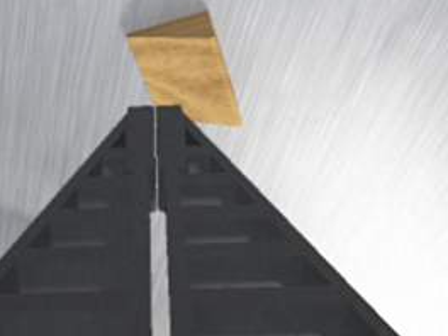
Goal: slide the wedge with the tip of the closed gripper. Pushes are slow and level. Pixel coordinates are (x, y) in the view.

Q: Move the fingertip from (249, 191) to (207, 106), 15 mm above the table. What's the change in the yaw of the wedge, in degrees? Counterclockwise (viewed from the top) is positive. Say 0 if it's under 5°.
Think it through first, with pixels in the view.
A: In the view, it goes mostly up.
The center of mass is at (194, 72). Projected to the push's height, it's at (195, 82).
The push's line passes through the center of mass.
Pushing up, through the center of mass, slides it with almost no turn.
Answer: 0
